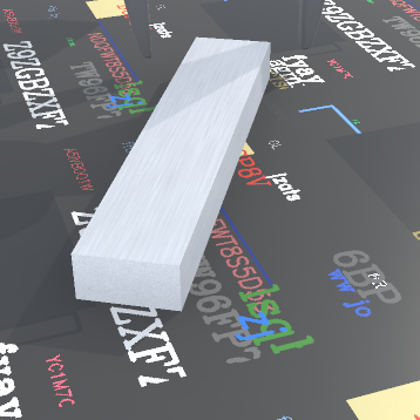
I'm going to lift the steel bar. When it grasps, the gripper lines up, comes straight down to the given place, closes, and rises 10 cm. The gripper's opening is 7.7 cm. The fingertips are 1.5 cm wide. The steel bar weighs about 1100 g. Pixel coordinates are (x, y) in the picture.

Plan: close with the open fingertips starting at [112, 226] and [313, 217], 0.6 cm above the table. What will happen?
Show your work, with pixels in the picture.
Way in: a finger hits the steel bar at [101, 204].
Answer: A finger hits the steel bar on the way in.
